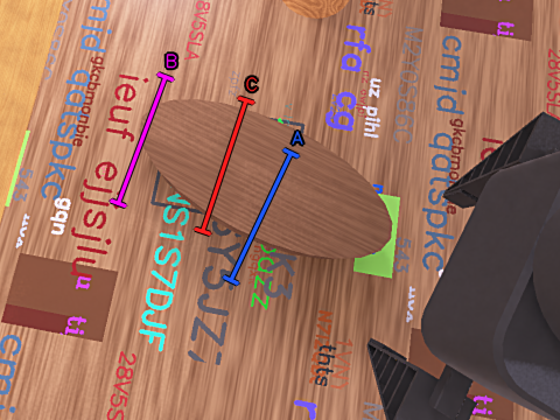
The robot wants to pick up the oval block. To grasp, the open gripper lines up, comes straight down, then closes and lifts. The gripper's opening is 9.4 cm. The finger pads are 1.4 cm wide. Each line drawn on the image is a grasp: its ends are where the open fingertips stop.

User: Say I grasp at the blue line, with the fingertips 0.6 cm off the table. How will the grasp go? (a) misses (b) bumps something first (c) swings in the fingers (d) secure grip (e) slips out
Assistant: b
